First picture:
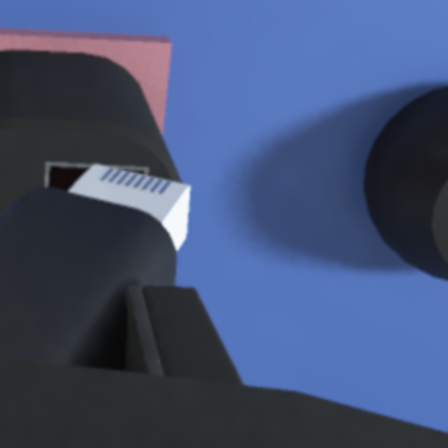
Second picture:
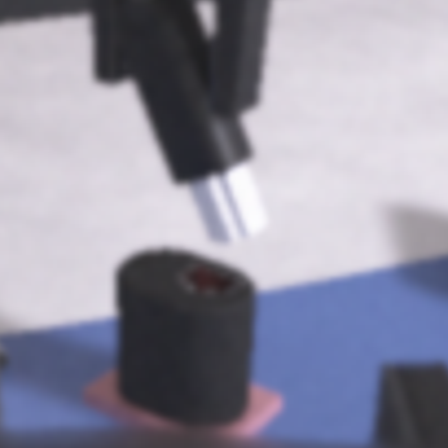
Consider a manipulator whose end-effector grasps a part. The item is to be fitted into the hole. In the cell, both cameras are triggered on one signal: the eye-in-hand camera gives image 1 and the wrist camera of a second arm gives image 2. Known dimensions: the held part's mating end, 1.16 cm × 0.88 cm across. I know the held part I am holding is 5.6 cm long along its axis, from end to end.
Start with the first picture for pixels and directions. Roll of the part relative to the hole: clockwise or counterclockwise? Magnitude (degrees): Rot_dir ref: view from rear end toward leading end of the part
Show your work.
Across its leading end, its midline runs from x=94, y=188 to x=188, y=210
Matched to the hole, that would run from x=94, y=187 to x=188, y=211
So it's rolled about 1° counterclockwise
Answer: 1° counterclockwise

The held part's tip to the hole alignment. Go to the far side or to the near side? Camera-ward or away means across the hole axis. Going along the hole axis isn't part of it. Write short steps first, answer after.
The first picture: leading end at x=140, y=199, hole at x=94, y=193
The second picture: leading end at x=238, y=233, hole at x=209, y=279
Let g be the gap along the axis, d the offset away from the first picture's camera, and s the offset to the right in the first picture
s ≈ 5.2 mm
In the first picture it looks 1.6 mm out along the axis: 0.42 g + 0.91 d - 0.04 s = 1.6
In the second picture it looks 10.5 mm out along the axis: 0.87 g - 0.47 d - 0.14 s = 10.5
Solving: g = 11.2 mm, d = -3.2 mm
Answer: Far side

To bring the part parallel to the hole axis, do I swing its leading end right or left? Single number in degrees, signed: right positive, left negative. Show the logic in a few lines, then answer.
Leading end at x=140, y=199
30 mm back along its center line: x=32, y=330
If it were straight, that would be at x=185, y=344
The difference has a component of 145.8 px left
At about 11.1 px/mm, that's 145.8 / 11.1 = 13.1 mm
Its rear end leans asin(13.1 / 30) = 26° that way, so its leading end points right
Answer: -26
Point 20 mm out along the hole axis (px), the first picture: x=111, y=270
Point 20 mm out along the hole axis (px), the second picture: x=213, y=199
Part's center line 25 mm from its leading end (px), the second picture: x=198, y=129
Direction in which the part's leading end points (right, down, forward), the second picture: [0.36, 0.93, 0.08]
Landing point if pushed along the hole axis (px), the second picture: x=236, y=277
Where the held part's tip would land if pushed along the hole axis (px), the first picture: x=128, y=162
